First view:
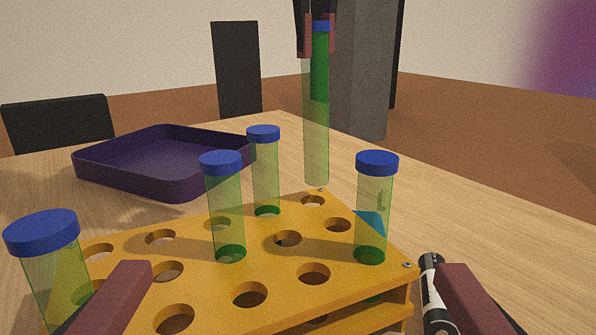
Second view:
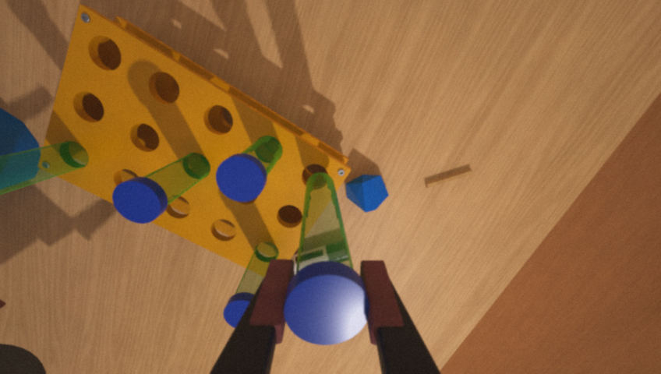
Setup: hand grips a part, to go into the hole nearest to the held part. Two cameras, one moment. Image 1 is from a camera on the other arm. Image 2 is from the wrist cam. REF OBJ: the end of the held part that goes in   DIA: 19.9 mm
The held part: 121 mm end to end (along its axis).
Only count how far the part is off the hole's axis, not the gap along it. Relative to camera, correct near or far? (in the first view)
Near

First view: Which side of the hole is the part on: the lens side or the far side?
the far side

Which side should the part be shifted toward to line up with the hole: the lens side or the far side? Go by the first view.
the lens side

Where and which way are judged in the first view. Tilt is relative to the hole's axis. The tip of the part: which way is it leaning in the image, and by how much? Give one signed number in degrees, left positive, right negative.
-1.6°

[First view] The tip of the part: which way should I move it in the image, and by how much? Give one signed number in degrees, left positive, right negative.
1.6°

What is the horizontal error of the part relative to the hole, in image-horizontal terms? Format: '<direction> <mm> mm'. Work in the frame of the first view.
right 3.4 mm

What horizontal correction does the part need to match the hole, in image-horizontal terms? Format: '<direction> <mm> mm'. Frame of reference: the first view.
left 3.4 mm

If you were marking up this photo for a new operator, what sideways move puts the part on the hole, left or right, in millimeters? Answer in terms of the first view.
Left, 3.4 mm

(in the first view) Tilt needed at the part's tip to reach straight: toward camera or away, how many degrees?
Away, 4.2°

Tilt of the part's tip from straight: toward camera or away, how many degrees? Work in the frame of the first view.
Toward, 4.2°
